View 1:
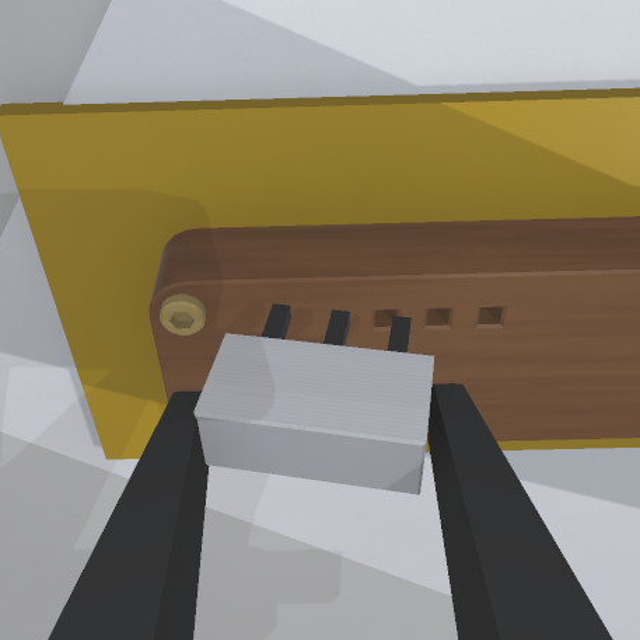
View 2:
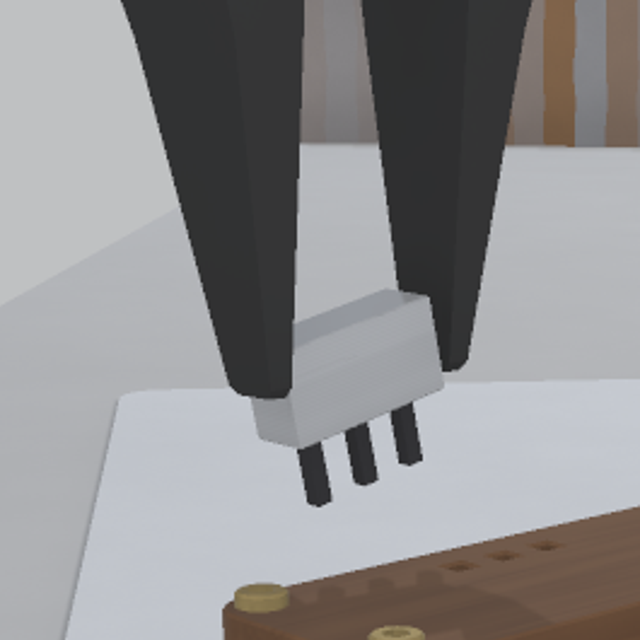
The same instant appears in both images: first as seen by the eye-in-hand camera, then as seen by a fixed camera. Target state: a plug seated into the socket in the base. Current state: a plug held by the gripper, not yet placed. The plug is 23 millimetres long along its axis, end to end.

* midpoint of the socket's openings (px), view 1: (438, 319)
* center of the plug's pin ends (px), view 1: (341, 317)
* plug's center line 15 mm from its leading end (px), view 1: (321, 400)
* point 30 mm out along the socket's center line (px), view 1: (474, 479)
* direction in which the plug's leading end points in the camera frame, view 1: [0.19, -0.66, 0.73]
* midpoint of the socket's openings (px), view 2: (503, 555)
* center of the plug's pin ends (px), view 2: (366, 481)
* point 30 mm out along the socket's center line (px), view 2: (502, 341)
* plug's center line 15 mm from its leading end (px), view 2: (346, 378)
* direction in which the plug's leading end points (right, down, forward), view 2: [0.12, 0.92, 0.37]
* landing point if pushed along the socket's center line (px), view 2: (367, 561)
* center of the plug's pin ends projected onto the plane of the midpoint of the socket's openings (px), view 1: (337, 266)
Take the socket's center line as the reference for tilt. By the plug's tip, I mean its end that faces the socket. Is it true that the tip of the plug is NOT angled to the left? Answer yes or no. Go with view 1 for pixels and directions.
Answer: yes
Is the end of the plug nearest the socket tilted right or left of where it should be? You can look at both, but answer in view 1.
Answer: right
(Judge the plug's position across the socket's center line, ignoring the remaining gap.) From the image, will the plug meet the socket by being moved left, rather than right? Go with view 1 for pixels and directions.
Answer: No
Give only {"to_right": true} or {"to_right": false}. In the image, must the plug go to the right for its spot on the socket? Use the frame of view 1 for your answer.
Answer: {"to_right": true}
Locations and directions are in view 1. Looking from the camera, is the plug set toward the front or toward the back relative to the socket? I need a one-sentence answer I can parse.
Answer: It is set toward the front.
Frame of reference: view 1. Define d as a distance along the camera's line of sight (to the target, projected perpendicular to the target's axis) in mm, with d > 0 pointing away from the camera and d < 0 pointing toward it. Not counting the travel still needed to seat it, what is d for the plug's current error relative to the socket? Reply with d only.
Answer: -12.9
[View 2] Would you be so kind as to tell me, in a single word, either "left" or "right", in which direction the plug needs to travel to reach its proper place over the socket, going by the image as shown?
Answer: right
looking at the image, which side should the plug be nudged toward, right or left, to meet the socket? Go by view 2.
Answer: right
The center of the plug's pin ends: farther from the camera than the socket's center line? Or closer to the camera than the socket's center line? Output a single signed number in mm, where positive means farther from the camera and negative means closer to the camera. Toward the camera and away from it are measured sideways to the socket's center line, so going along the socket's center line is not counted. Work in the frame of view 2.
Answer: -1.9
